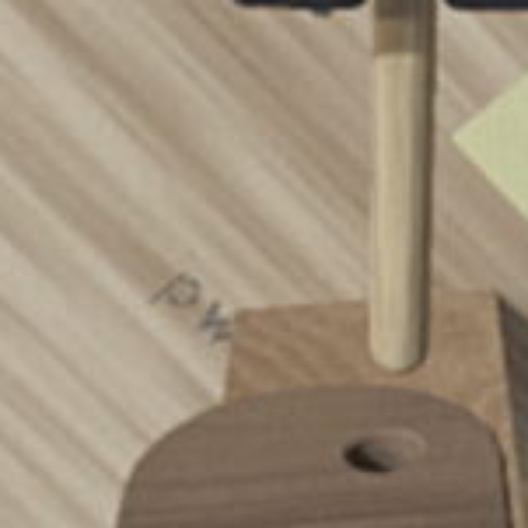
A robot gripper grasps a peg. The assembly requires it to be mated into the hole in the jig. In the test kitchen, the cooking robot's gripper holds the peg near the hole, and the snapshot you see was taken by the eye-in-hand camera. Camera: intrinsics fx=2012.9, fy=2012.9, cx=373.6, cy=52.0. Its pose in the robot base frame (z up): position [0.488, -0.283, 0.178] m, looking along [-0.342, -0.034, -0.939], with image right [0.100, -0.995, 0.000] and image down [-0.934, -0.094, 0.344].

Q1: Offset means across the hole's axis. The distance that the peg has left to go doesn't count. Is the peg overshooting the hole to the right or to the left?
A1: right
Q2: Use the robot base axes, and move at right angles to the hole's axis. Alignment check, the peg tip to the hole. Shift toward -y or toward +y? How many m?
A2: 0.0013 m +y
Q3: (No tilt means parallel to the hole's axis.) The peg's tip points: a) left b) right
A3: a
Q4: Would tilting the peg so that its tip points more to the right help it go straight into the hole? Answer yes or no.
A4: yes
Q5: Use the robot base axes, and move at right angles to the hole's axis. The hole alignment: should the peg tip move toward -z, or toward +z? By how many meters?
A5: 0.0075 m +z
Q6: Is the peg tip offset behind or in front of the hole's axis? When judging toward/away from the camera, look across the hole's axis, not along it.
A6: behind
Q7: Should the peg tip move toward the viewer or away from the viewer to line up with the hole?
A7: toward
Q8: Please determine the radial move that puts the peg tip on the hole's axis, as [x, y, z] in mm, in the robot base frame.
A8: [-0.3, 1.3, 7.5]
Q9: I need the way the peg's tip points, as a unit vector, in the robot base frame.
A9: [-0.98, -0.09, -0.18]
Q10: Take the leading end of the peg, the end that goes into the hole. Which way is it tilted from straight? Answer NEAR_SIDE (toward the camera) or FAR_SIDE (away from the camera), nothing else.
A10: FAR_SIDE
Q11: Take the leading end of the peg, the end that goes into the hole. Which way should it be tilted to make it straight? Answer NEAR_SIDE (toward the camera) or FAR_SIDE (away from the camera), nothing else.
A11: NEAR_SIDE
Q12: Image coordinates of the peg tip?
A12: [400, 366]
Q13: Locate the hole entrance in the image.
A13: [384, 450]
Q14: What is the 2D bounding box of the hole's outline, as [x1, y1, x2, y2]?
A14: [346, 430, 421, 471]
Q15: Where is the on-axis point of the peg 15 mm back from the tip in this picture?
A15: [402, 189]
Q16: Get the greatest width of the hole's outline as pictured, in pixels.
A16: 75
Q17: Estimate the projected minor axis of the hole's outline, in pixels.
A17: 40
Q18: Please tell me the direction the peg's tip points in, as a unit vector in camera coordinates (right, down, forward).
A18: [0.00, 0.86, 0.51]
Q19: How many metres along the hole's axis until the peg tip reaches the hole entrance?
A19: 0.0021 m
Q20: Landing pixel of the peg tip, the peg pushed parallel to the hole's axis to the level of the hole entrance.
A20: [402, 393]
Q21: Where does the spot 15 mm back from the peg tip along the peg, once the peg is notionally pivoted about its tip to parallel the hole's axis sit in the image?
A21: [381, 170]
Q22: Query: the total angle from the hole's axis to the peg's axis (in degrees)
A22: 12
